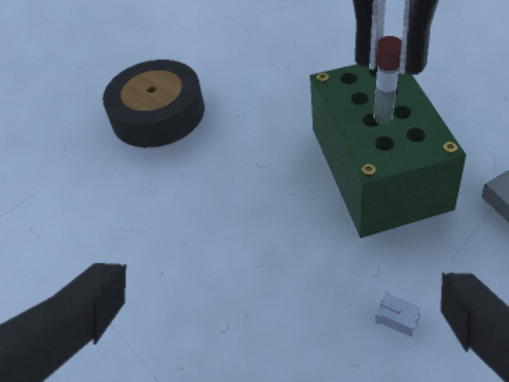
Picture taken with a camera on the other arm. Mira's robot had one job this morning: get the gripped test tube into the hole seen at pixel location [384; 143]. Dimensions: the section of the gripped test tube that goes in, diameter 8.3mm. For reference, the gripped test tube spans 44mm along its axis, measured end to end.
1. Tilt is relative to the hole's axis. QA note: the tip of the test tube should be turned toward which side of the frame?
Right
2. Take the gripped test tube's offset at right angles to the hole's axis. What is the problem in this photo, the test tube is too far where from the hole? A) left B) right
A
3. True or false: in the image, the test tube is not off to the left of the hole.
False
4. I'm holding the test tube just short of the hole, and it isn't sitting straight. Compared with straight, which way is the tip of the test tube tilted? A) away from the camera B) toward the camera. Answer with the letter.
A
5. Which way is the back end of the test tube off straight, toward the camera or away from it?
Toward the camera, by 5°.
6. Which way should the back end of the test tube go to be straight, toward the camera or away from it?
Away from the camera, by 5°.
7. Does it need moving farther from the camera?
Yes.
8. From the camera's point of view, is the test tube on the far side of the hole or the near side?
The near side
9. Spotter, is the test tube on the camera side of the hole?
Yes
